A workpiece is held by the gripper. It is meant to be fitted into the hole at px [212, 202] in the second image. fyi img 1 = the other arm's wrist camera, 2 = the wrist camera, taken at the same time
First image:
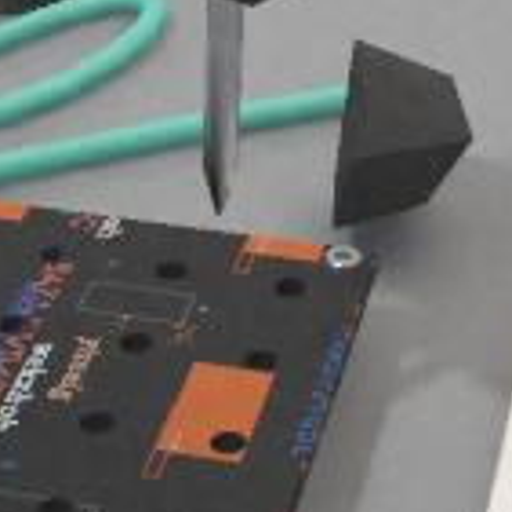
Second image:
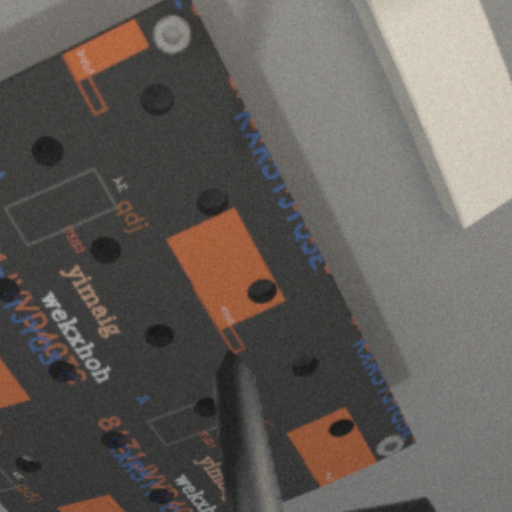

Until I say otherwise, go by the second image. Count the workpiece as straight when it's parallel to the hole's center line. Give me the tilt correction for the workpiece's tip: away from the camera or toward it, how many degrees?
Toward the camera, 5°
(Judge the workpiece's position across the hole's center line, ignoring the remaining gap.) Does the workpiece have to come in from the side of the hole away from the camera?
Yes
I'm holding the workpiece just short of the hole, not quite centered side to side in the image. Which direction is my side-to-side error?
Leftward.
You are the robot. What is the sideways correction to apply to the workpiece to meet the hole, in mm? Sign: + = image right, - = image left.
+1.8 mm
